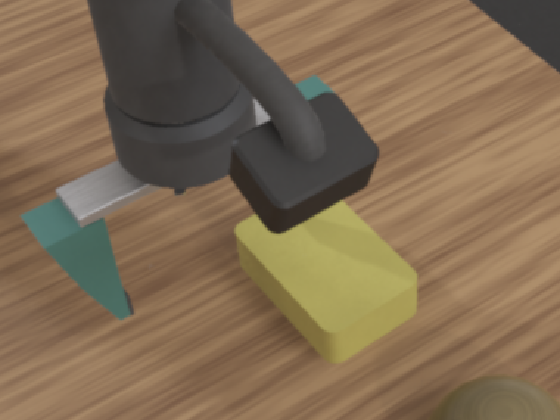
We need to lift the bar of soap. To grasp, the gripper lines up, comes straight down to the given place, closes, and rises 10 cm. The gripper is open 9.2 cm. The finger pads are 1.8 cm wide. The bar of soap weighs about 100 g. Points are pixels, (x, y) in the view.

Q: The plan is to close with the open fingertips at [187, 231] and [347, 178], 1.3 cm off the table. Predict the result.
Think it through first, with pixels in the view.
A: Way in: clear.
The fingers overlap it by 1.3 cm from their tips.
They only catch its edge, so the first finger pushes it aside.
Answer: A finger catches its edge, and pushes it aside.
